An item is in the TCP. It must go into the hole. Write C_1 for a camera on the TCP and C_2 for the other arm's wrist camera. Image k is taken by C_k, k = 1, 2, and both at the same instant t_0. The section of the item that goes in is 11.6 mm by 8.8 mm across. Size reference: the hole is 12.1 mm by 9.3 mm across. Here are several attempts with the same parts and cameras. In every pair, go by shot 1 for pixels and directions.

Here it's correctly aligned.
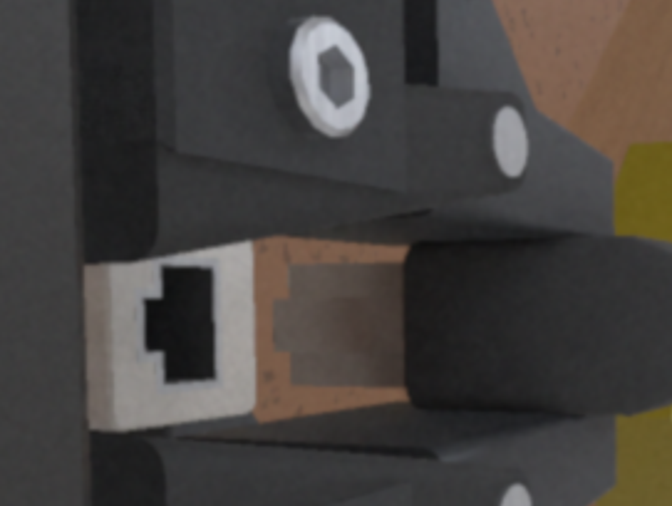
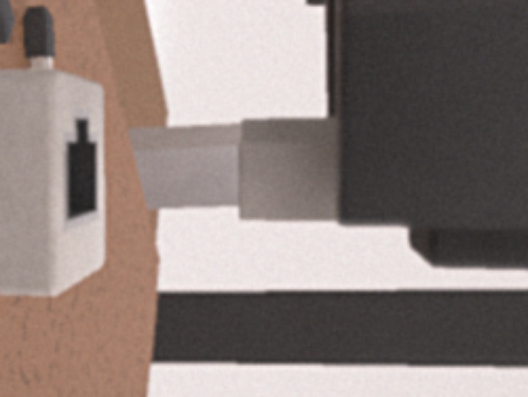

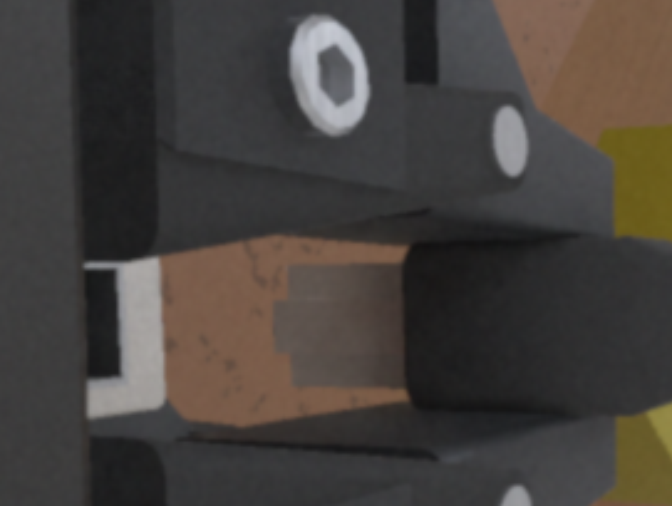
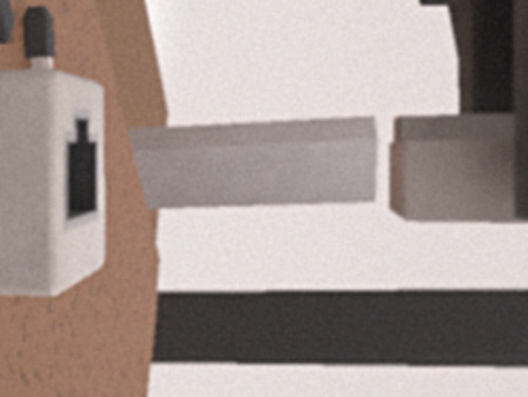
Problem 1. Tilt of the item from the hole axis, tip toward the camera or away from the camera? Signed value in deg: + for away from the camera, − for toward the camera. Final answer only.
0

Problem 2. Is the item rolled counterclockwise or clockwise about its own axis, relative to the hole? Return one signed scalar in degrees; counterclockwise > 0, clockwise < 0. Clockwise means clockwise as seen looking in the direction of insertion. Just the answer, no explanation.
0

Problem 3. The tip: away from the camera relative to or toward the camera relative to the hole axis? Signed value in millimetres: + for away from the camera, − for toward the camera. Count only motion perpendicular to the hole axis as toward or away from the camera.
-0.1

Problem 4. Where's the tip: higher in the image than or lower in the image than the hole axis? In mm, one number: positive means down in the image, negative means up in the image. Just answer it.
0.0

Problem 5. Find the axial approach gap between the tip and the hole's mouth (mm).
28.2

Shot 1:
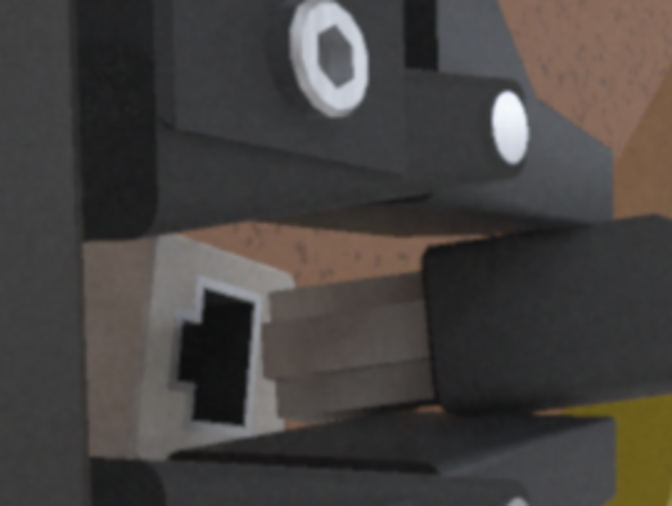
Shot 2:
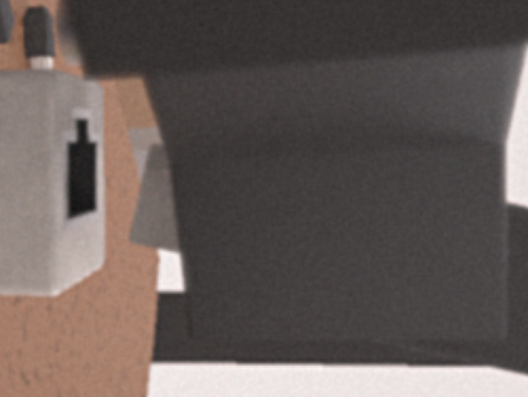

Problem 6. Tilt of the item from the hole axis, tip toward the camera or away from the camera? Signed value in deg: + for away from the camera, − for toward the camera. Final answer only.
-14

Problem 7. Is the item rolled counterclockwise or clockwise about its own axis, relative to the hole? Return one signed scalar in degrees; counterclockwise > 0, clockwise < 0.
2

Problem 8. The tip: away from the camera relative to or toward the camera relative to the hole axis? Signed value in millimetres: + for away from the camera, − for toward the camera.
1.9

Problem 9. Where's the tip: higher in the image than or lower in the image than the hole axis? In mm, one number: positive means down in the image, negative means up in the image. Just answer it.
0.2

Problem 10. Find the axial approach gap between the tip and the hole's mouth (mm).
5.3

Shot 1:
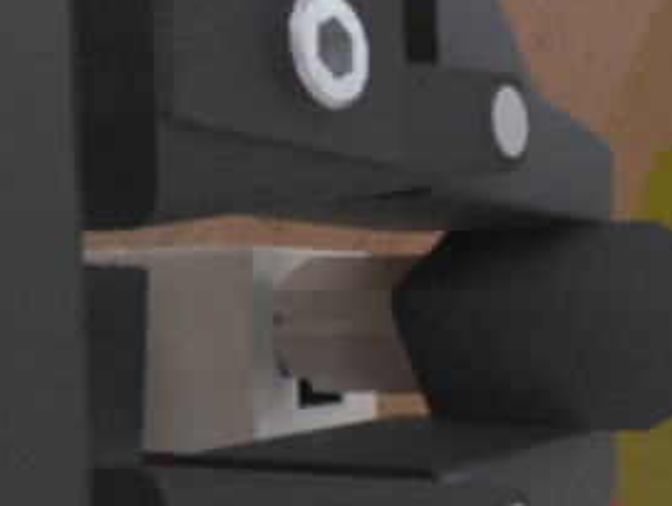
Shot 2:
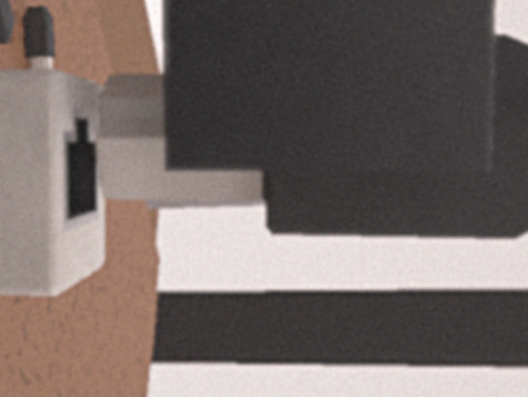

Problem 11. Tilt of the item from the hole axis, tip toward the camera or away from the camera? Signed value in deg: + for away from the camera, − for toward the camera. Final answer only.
0

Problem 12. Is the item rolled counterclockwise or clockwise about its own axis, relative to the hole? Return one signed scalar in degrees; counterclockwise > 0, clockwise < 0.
31

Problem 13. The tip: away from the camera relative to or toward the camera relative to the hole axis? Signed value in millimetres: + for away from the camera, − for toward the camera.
-4.0

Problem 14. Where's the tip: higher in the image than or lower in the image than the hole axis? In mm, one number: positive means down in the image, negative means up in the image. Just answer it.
-2.4

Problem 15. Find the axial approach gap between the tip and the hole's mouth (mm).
2.1

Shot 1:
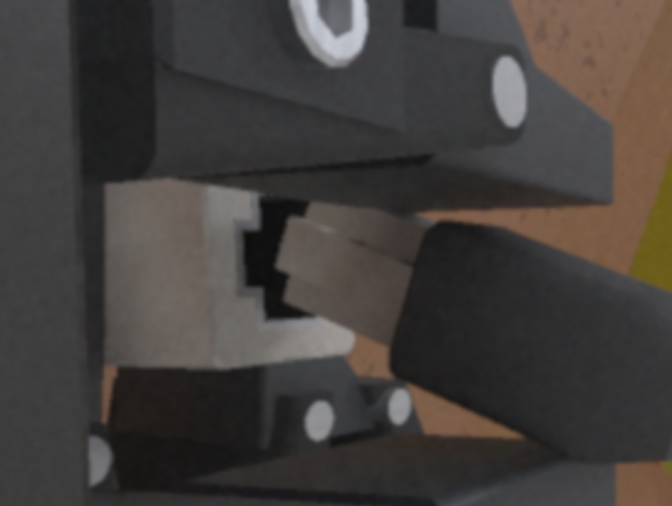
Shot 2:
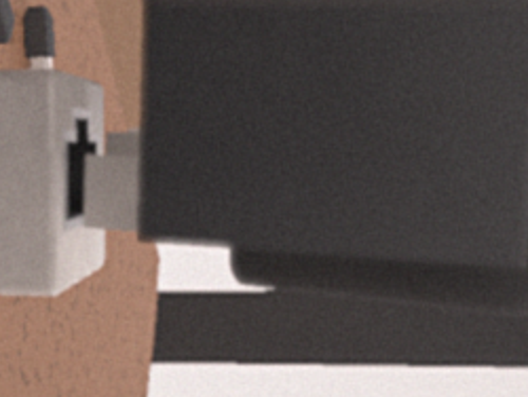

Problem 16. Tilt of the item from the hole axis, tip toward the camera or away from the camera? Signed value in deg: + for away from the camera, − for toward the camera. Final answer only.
0

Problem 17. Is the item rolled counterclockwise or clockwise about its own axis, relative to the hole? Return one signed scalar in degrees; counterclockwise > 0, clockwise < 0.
-2

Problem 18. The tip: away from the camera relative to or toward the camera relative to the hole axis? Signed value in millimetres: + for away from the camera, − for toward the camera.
1.2

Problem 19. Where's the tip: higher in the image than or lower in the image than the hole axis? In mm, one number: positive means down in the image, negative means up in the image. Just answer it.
-1.3

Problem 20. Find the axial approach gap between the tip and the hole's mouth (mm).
3.1

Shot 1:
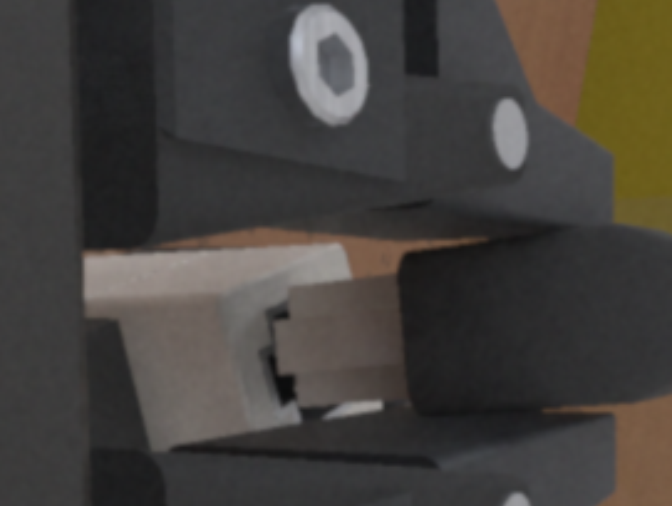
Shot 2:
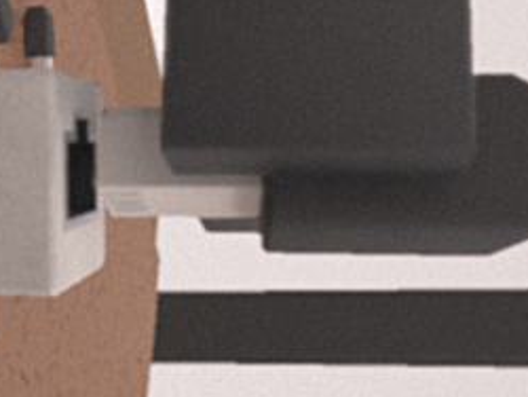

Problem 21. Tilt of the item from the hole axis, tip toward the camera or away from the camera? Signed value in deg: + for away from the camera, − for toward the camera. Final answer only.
1

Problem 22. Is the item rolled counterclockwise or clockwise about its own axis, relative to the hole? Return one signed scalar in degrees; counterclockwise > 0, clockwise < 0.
-18

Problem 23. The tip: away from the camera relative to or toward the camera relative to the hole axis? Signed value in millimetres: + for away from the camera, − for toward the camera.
-1.5

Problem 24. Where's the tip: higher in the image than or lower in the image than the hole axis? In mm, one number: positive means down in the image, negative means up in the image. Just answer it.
-1.6

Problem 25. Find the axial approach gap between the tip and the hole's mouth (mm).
1.7
